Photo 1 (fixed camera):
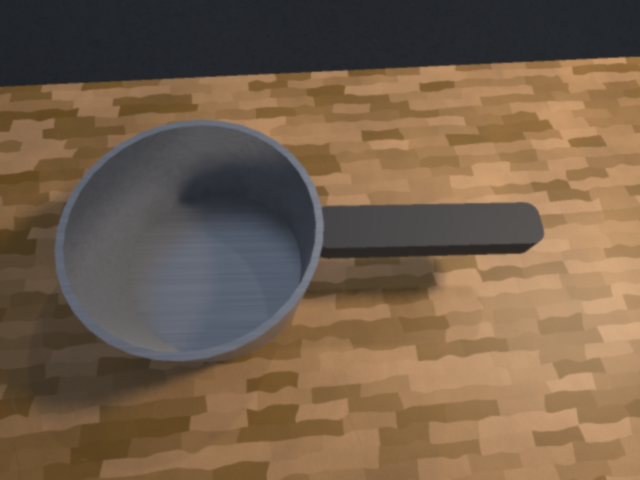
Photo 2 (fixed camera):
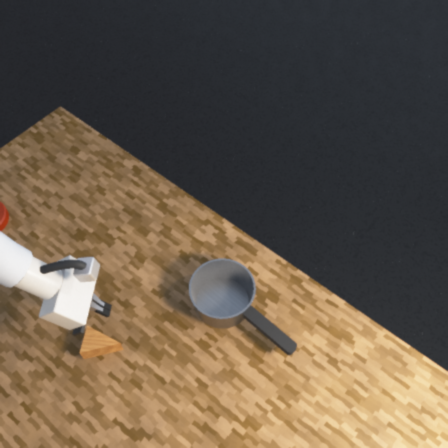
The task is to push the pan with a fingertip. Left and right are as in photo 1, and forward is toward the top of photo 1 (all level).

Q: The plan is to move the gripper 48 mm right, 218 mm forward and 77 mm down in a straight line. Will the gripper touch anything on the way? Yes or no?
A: Yes
